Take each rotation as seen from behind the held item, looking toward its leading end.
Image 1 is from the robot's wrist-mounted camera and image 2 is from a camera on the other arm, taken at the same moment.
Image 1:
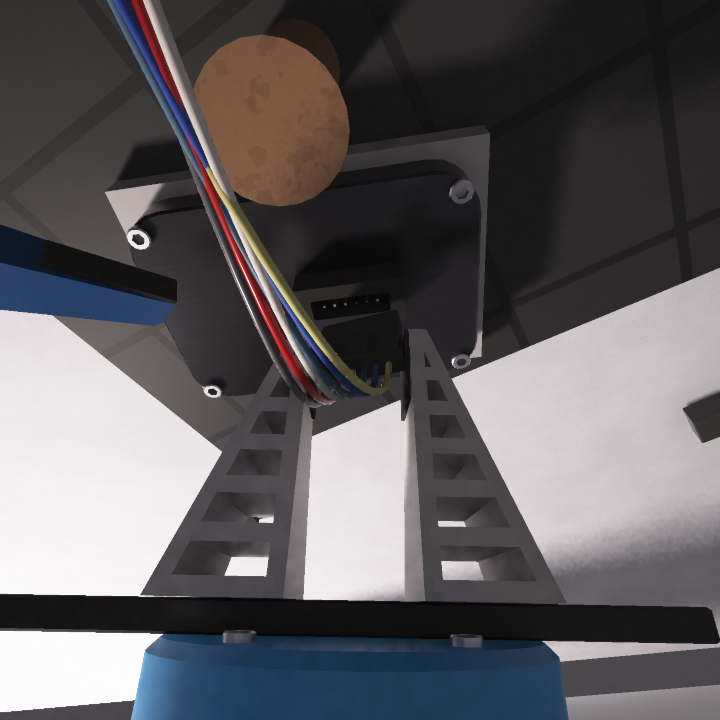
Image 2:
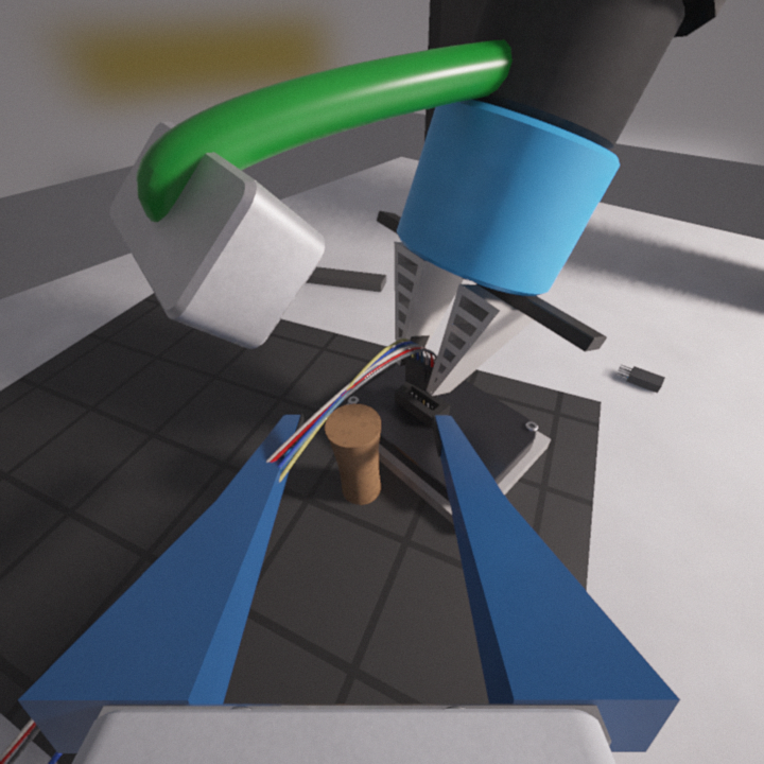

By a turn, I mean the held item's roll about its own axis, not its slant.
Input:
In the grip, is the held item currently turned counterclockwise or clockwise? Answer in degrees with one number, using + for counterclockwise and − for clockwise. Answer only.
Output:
+18
